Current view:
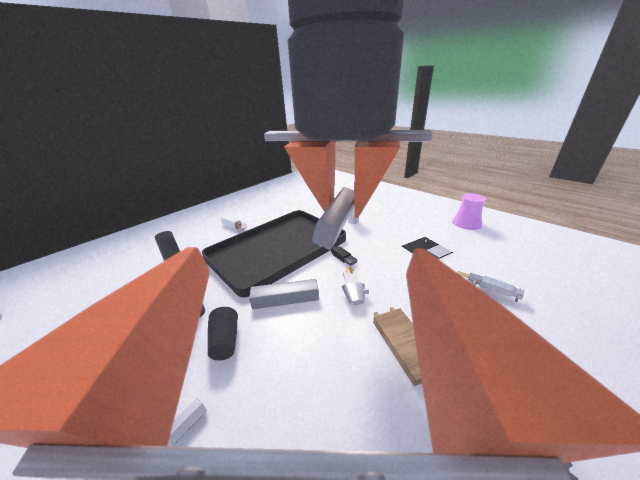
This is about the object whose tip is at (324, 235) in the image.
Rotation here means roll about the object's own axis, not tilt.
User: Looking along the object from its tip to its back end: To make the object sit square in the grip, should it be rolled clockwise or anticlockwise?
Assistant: Anticlockwise
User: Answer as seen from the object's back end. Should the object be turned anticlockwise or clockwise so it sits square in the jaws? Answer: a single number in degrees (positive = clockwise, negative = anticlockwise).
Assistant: 18
